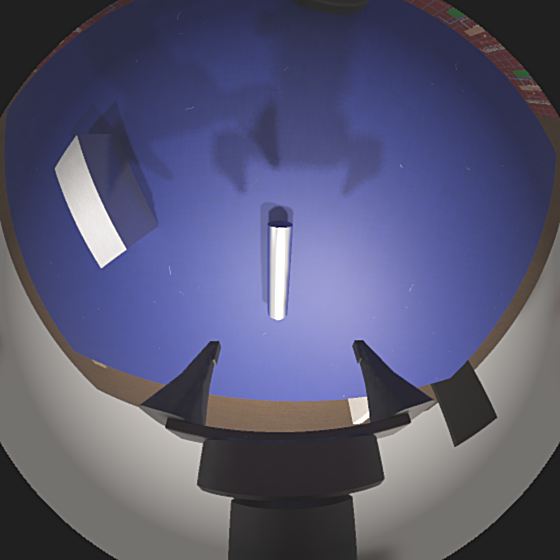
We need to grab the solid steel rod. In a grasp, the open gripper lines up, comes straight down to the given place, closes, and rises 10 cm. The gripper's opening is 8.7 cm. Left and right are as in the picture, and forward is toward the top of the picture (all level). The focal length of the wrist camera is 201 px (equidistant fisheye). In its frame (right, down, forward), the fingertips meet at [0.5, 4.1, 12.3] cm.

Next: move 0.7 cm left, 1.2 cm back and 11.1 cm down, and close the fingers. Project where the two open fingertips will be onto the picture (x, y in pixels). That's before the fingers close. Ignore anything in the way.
[239, 271] and [317, 271]

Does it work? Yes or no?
Yes

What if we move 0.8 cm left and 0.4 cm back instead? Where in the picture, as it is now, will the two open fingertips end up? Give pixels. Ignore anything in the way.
[210, 346] and [340, 347]

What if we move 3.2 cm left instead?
[177, 340] and [306, 345]
